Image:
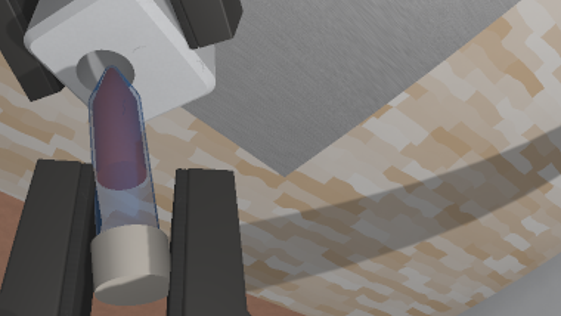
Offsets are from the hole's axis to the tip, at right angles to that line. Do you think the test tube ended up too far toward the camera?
Yes
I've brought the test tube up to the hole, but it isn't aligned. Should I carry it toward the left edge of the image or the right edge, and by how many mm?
The left edge, 1.3 mm
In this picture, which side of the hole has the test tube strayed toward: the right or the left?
It has strayed toward the right.
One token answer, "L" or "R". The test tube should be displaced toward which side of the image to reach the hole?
L
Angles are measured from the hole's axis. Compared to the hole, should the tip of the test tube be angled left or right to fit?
Right.
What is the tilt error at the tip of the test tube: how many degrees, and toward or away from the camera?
2° toward the camera
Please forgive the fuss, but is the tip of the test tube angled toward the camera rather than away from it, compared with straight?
Yes
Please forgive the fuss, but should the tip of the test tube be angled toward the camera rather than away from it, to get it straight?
No
